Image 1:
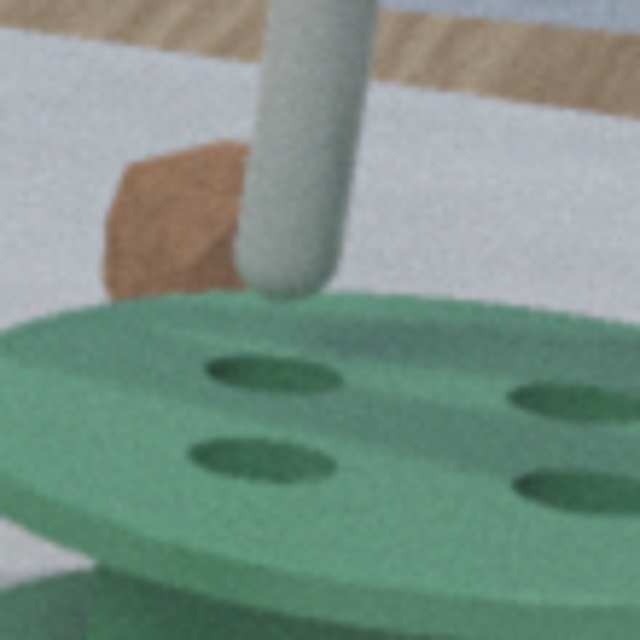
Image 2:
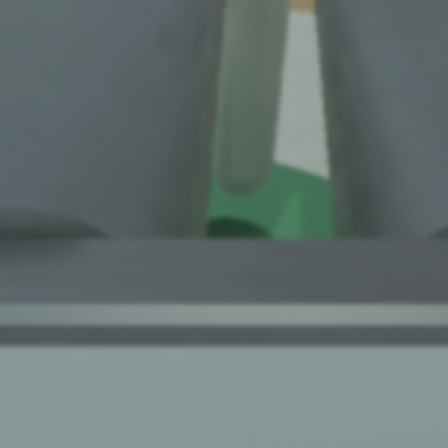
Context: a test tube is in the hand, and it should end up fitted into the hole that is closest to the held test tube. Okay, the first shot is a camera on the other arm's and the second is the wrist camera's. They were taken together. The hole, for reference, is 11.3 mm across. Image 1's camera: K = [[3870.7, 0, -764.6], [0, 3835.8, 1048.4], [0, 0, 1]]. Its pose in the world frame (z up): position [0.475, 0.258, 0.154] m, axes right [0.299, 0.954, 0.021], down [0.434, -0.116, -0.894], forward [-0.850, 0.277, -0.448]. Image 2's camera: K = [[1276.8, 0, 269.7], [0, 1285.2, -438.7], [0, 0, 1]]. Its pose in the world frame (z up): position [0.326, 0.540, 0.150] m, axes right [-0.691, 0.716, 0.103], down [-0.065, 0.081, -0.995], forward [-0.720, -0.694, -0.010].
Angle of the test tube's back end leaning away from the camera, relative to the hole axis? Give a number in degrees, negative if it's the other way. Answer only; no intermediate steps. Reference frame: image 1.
0

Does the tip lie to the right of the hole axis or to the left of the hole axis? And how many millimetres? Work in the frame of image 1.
0 mm

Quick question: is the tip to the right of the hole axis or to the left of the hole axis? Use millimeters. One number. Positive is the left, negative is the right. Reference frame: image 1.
0

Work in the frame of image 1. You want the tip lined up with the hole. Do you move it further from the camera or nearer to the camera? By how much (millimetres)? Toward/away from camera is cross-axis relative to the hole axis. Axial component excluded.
0 mm

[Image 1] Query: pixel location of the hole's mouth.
(274, 374)

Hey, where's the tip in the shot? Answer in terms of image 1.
(281, 300)

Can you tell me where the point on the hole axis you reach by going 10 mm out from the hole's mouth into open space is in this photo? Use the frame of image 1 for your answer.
(291, 255)

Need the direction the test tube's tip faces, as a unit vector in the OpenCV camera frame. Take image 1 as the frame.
[-0.02, 0.89, 0.45]

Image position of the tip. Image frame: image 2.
(237, 191)

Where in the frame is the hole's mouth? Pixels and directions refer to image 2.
(231, 241)

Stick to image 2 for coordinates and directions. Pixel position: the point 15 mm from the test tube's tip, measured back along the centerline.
(250, 72)

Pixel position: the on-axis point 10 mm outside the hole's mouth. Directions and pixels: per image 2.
(239, 161)

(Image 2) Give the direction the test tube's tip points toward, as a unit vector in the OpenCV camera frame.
[-0.11, 0.99, 0.01]

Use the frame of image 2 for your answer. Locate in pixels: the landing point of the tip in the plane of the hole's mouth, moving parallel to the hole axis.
(232, 239)

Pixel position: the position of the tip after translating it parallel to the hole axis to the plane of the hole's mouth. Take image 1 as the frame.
(271, 373)
